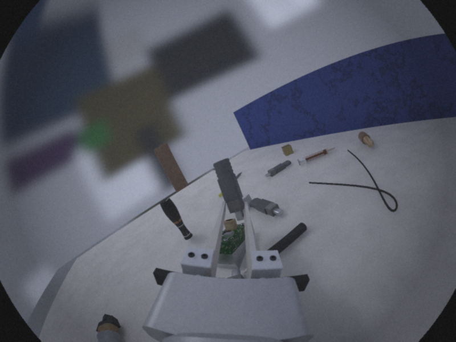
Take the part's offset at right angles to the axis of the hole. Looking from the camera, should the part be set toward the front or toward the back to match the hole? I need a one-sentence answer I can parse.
It should be set toward the back.
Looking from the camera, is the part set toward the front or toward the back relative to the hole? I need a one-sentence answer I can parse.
It is set toward the front.
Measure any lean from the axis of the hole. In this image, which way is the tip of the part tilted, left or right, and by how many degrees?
Right, 2.4 degrees
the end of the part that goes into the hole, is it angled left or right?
right
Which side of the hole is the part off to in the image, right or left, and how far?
Right, 14.8 mm
